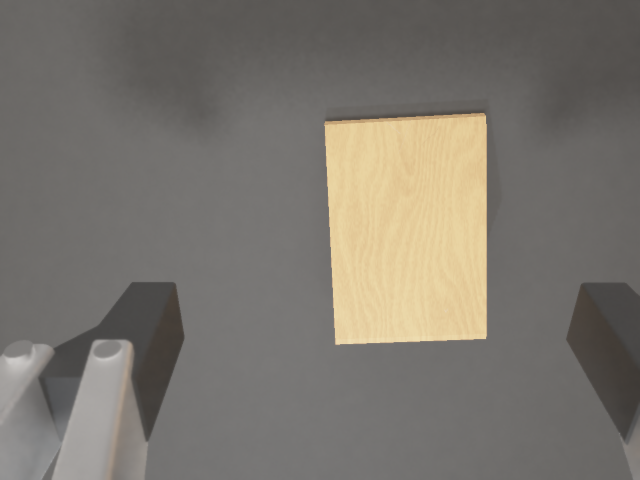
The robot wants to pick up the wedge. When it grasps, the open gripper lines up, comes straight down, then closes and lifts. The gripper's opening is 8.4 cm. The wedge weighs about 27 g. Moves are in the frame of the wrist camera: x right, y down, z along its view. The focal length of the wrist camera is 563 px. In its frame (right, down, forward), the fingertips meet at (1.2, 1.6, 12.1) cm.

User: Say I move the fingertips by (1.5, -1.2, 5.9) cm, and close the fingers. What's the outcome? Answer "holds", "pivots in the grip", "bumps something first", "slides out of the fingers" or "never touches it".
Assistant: holds

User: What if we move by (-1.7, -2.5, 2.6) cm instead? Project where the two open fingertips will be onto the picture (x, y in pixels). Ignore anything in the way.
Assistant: (139, 203) and (462, 203)

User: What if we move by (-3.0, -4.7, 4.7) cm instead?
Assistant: (118, 135) and (399, 134)

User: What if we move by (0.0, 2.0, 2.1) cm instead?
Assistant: (201, 379) and (534, 381)

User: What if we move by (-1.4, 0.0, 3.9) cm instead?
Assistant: (165, 294) and (460, 294)
